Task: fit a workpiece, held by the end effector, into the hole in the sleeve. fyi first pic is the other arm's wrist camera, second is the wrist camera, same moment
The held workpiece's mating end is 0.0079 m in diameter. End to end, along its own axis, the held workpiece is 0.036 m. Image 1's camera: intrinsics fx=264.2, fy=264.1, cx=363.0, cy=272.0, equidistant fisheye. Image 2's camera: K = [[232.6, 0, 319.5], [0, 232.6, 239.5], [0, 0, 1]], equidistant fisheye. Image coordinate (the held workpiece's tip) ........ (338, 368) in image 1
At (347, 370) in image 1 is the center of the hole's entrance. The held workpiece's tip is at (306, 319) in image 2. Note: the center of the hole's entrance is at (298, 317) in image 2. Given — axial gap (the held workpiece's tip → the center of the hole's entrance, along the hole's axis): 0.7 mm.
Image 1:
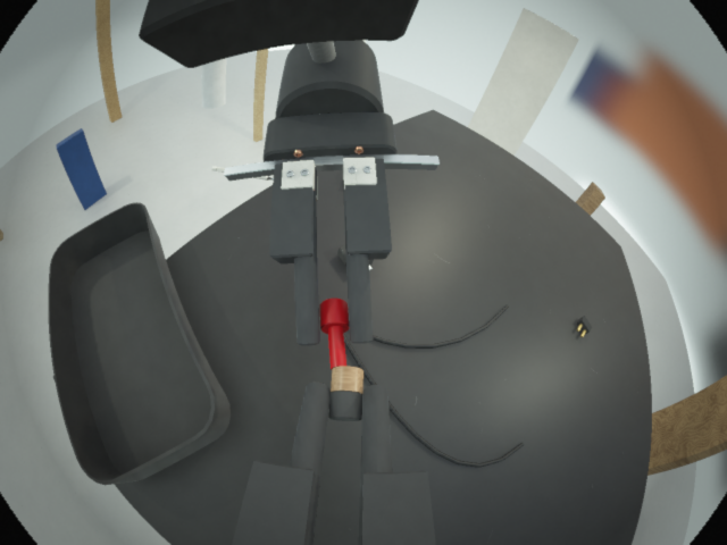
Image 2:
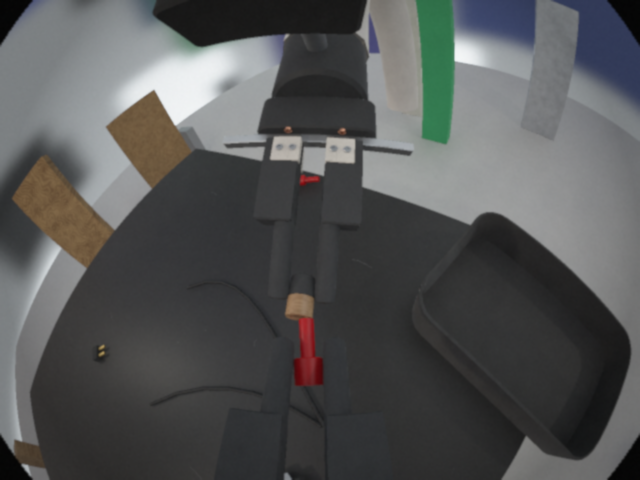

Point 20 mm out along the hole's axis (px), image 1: (349, 333)
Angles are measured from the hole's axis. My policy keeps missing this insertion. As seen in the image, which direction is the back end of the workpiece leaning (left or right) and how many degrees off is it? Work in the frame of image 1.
Left, 9 degrees
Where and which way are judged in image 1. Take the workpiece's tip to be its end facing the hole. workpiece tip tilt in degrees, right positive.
9
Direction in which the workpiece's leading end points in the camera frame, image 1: [0.13, 0.78, -0.61]
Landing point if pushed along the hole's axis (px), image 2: (306, 318)
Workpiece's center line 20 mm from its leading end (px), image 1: (335, 331)
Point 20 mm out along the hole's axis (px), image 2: (294, 353)
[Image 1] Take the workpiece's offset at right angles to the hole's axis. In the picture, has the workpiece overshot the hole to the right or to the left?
It has overshot to the left.
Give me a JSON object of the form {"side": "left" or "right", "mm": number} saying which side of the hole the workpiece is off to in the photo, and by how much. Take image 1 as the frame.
{"side": "left", "mm": 4.3}
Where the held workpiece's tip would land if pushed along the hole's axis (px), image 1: (338, 370)
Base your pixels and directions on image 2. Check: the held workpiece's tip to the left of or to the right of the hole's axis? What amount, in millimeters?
Right, 4.3 mm
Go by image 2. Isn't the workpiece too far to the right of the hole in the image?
Yes
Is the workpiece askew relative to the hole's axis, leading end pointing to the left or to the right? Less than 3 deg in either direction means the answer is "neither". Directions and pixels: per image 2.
Left
